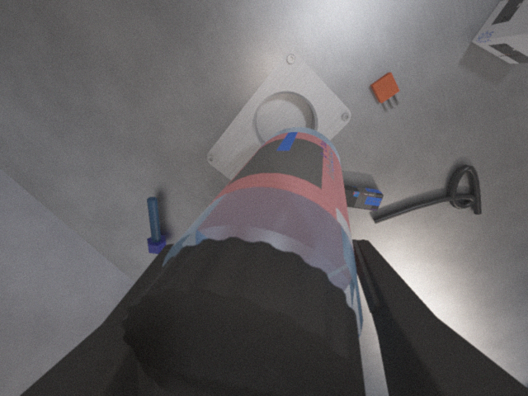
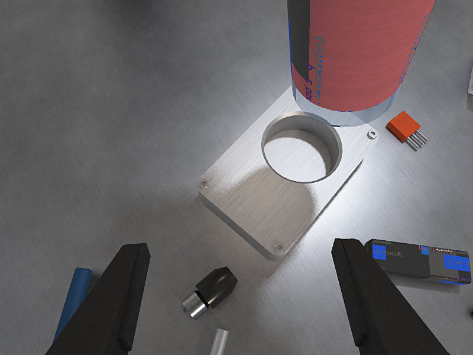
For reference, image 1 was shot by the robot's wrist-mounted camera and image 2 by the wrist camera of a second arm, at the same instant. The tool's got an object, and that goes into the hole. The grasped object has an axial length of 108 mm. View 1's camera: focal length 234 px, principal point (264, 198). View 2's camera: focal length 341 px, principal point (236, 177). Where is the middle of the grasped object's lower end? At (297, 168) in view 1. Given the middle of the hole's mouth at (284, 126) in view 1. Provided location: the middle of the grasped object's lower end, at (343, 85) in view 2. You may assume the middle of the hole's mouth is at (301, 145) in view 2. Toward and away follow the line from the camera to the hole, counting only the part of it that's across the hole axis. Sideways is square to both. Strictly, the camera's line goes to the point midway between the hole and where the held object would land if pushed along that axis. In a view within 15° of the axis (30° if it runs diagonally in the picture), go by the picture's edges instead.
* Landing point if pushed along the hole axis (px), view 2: (309, 156)
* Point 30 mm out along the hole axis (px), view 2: (311, 122)
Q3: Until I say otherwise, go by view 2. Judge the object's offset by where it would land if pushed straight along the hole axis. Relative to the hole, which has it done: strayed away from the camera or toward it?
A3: toward
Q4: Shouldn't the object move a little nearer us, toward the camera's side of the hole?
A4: No
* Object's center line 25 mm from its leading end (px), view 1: (291, 186)
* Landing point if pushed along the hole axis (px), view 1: (290, 136)
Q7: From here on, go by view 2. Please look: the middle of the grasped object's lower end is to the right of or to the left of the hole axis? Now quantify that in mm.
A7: 8 mm right
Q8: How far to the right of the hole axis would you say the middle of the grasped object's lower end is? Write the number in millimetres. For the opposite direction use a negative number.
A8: +8
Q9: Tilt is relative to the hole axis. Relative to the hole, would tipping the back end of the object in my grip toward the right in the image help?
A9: Yes
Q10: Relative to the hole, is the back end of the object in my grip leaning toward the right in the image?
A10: No
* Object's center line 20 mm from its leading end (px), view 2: (348, 55)
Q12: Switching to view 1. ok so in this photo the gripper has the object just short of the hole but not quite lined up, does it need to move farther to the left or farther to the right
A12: farther to the left
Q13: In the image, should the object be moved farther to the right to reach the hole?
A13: No
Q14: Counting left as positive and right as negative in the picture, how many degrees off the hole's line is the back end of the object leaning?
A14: 11°
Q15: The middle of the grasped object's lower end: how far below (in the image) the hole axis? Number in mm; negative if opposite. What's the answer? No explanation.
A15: +8
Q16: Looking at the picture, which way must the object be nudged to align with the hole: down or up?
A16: Up
